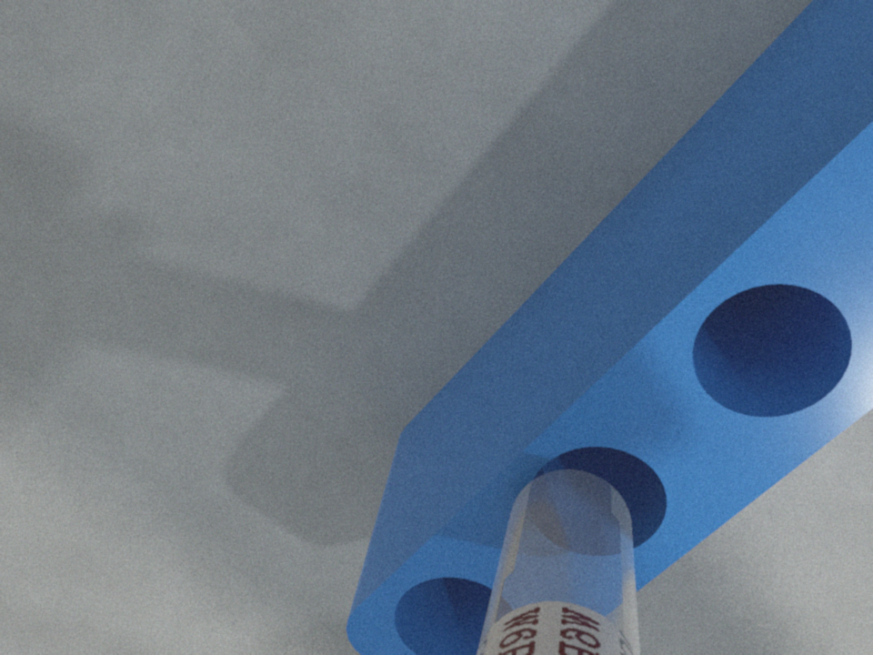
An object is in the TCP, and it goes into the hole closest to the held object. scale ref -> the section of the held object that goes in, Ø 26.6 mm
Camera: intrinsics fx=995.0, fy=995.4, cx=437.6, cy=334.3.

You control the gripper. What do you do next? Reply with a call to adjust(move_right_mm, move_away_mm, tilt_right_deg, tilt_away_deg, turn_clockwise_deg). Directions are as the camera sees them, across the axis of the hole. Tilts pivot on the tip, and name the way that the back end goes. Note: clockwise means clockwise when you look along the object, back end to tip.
adjust(5.8, -2.3, 1, 17, 0)
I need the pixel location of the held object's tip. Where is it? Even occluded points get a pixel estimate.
(570, 525)
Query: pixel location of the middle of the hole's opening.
(596, 503)
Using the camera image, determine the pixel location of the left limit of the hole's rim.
(528, 501)
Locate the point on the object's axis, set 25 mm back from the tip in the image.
(566, 575)
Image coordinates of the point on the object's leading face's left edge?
(516, 523)
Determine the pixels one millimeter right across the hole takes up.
4.6
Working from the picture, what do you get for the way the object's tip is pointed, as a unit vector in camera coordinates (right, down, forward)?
[0.16, -0.21, 0.96]
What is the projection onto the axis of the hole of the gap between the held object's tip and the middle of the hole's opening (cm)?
0.5 cm
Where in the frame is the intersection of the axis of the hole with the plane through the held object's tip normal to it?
(597, 517)
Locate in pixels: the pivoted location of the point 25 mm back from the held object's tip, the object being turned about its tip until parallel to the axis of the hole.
(568, 606)
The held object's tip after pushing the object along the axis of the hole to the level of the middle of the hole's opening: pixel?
(570, 510)
